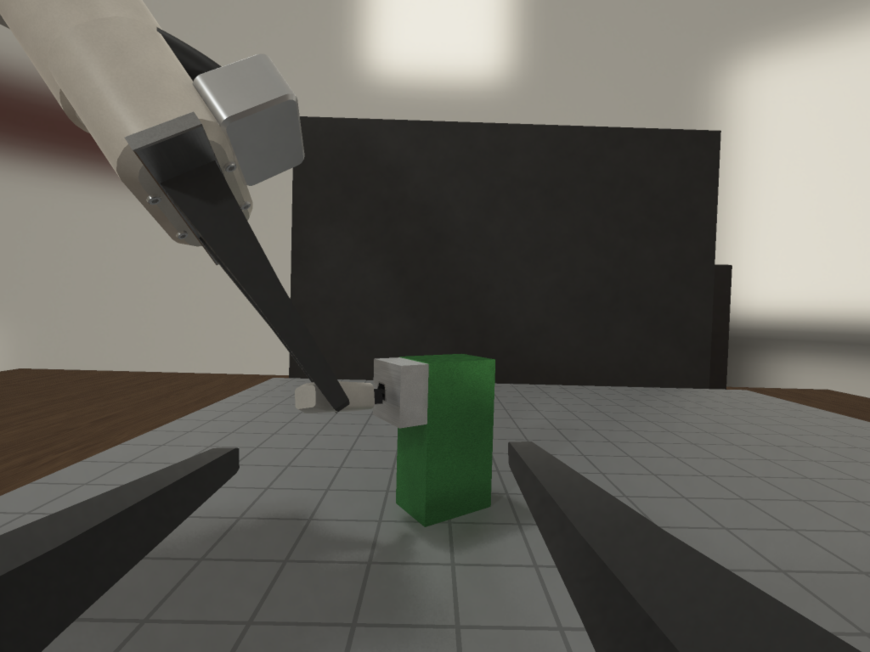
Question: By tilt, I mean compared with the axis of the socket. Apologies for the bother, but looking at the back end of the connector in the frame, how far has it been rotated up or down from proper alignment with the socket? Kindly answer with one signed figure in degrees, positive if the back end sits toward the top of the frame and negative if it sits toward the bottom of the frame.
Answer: +3°
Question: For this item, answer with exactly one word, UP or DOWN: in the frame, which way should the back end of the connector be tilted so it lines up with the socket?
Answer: DOWN
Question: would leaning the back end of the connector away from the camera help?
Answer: yes
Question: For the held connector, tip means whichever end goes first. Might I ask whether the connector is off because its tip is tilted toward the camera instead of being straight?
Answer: No
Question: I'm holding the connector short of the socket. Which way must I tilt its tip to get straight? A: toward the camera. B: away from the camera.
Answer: A
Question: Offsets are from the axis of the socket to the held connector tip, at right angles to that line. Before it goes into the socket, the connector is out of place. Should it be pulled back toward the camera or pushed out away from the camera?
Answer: Pushed out
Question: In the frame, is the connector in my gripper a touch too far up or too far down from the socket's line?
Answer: down
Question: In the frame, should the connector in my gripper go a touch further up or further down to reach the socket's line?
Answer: up
